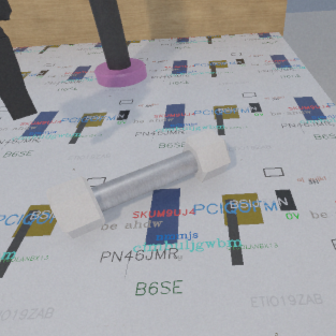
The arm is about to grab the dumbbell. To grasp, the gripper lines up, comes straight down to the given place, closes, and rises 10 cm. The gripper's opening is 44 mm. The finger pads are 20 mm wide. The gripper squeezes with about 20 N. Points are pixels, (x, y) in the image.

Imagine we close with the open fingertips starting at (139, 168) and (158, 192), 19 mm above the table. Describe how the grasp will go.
It's held firmly, and lifts cleanly.
